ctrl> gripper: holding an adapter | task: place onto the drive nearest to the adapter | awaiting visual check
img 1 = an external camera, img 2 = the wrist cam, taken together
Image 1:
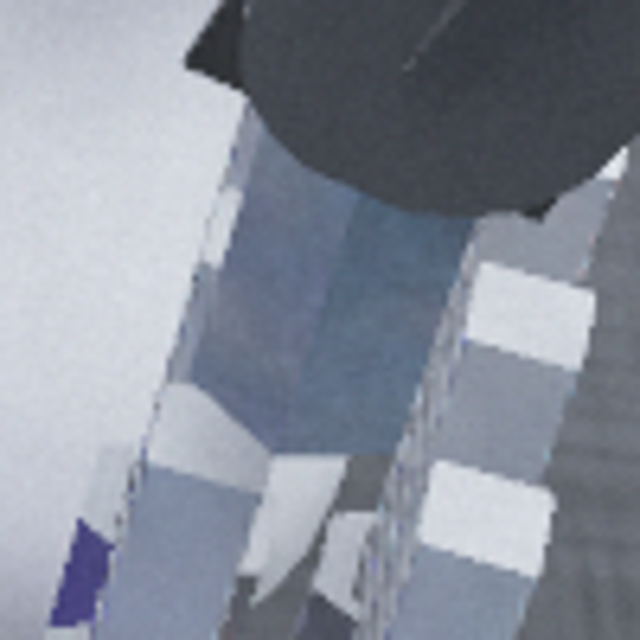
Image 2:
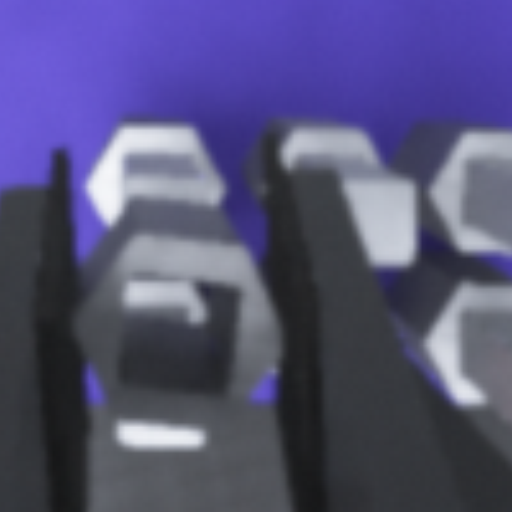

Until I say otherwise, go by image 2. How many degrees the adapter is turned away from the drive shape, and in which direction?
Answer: 6° clockwise

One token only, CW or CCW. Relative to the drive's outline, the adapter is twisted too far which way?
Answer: CW

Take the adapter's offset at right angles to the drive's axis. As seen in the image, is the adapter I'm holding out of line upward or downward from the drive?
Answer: downward

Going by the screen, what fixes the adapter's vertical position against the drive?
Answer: Bring it higher
